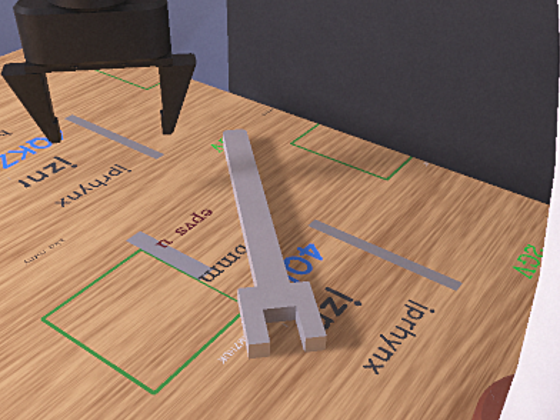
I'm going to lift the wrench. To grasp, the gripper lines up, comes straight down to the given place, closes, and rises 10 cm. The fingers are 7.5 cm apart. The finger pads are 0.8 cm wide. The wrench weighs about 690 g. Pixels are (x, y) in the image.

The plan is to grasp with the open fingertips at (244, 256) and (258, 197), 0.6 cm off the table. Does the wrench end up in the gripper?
No
